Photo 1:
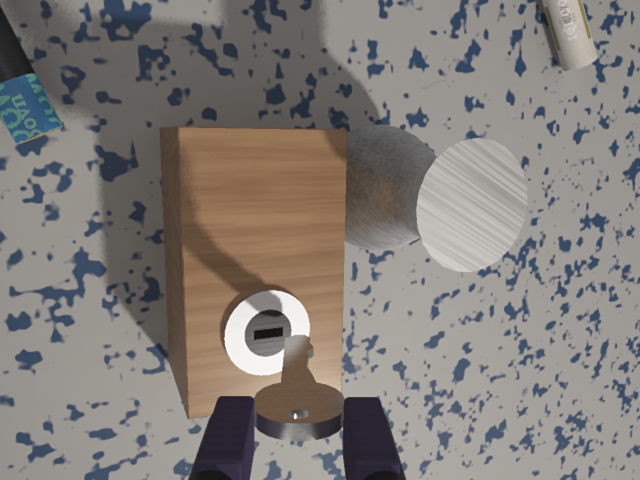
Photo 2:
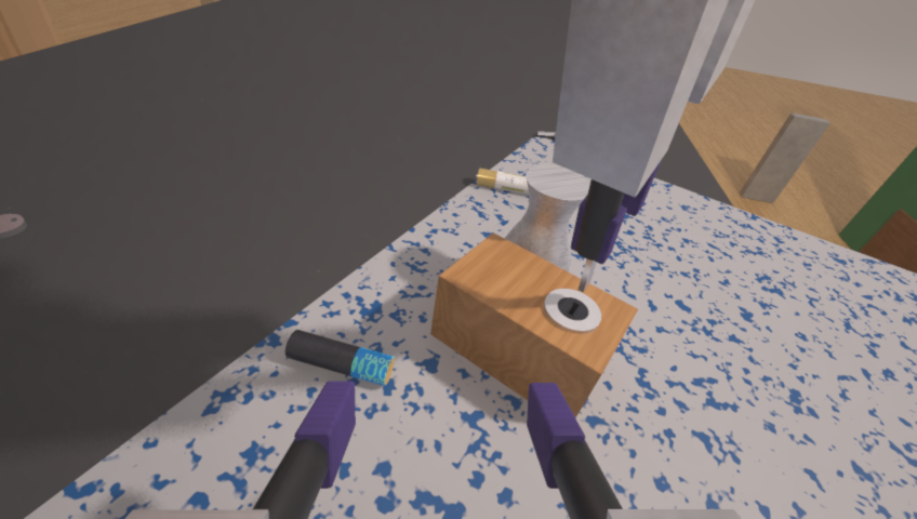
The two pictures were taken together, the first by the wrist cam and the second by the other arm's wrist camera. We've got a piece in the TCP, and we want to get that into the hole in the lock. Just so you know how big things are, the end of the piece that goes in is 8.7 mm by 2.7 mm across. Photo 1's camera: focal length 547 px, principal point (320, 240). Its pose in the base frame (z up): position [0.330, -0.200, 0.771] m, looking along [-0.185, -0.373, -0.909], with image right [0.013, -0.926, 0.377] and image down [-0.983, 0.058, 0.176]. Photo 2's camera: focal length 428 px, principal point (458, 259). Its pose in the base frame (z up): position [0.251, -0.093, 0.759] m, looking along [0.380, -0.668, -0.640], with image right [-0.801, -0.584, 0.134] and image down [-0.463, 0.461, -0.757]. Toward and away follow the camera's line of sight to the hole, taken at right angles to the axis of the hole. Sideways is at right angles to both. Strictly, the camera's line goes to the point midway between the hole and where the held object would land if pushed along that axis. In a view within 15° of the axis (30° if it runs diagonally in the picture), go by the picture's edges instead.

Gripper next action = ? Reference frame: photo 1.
Swing the piece's back end 20° right, pivoting on its tip. Move the piece 7.1 mm left. Then guide it straight in.
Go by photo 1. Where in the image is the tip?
(300, 338)
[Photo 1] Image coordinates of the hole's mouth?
(268, 333)
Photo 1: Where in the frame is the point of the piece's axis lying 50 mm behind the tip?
(298, 426)
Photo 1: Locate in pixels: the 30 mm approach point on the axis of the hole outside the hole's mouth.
(303, 373)
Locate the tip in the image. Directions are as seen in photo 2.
(584, 287)
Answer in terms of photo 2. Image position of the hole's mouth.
(573, 308)
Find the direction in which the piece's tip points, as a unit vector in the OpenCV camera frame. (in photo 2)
[0.09, 0.55, 0.83]
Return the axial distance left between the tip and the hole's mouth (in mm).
8.2 mm
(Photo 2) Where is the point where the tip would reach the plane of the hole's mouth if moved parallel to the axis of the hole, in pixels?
(578, 300)
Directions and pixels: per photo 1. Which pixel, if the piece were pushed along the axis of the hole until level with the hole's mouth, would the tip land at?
(291, 329)
